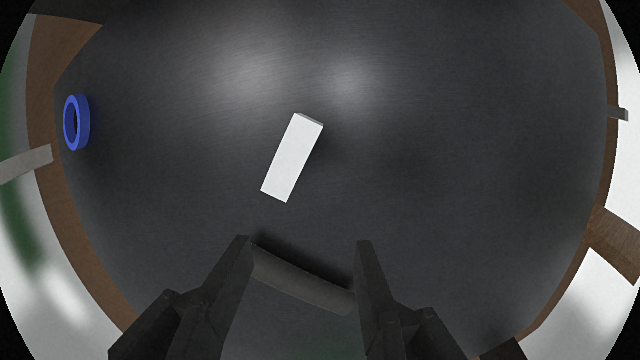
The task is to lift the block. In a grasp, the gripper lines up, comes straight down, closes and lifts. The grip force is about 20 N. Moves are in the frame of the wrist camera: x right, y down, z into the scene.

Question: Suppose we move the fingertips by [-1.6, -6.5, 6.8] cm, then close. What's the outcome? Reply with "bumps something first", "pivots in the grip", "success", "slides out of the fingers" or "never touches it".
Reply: success

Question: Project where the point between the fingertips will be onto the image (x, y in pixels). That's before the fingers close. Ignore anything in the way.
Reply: [290, 155]

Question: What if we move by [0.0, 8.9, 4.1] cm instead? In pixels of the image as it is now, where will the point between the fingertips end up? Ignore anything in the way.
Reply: [308, 327]

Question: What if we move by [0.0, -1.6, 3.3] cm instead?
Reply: [305, 218]

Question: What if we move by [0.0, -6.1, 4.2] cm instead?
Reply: [306, 156]

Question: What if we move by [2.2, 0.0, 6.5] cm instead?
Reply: [333, 229]

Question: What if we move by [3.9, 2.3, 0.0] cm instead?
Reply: [366, 287]

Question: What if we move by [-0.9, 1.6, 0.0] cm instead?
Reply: [288, 279]
